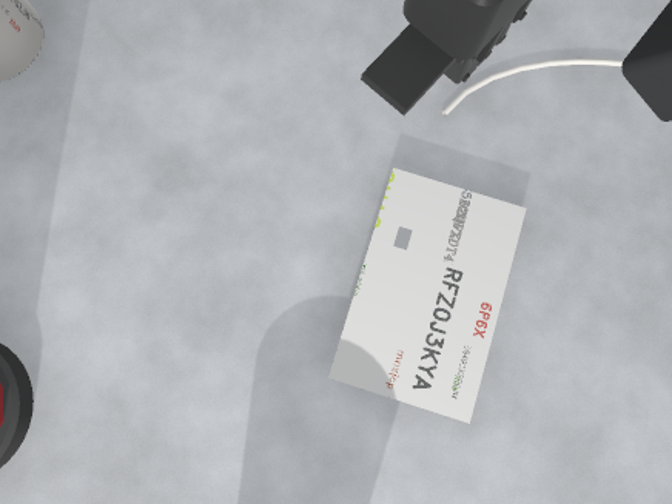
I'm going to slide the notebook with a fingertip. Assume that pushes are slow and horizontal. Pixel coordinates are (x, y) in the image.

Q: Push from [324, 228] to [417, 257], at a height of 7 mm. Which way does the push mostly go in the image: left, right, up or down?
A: right

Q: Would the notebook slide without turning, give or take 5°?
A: No.
